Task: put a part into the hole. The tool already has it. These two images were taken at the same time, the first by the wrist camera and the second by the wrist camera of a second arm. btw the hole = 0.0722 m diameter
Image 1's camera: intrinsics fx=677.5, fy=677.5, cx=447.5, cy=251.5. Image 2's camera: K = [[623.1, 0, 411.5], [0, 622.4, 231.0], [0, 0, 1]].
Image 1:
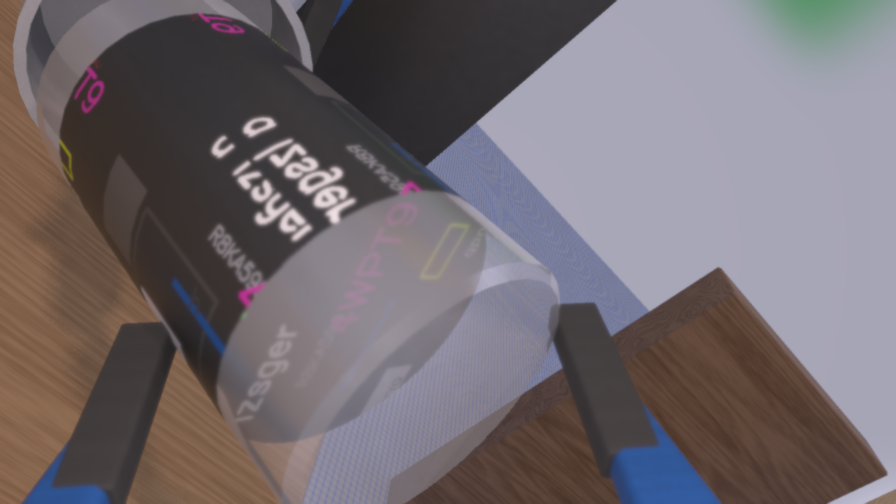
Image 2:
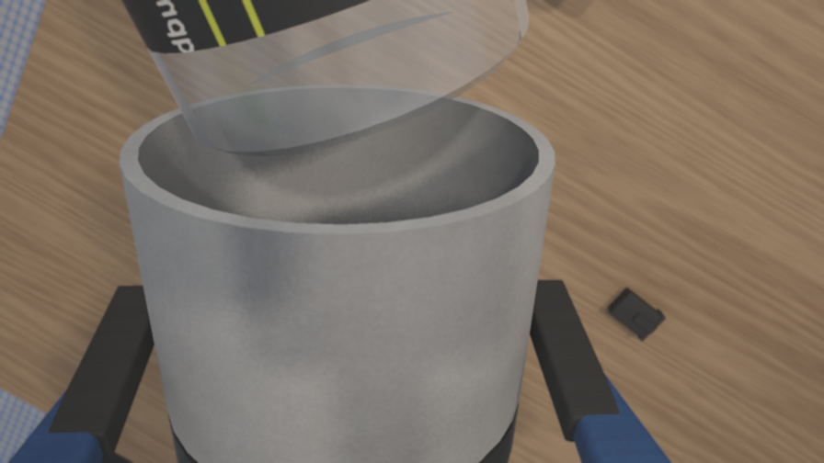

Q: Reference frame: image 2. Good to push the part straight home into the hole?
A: Not yet. Tilt the part's rear end 19° right and 4° away from the camera, pivoting on its leading end. Then guide it straight in.
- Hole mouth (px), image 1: (175, 79)
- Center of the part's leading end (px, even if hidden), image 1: (164, 101)
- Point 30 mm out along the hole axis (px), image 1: (185, 128)
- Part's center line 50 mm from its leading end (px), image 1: (255, 201)
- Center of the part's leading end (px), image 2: (360, 73)
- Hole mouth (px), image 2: (345, 137)
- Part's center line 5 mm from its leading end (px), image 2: (351, 47)
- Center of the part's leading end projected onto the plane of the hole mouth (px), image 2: (360, 132)
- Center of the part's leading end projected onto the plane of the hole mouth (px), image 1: (161, 83)
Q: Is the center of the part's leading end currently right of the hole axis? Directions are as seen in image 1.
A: No
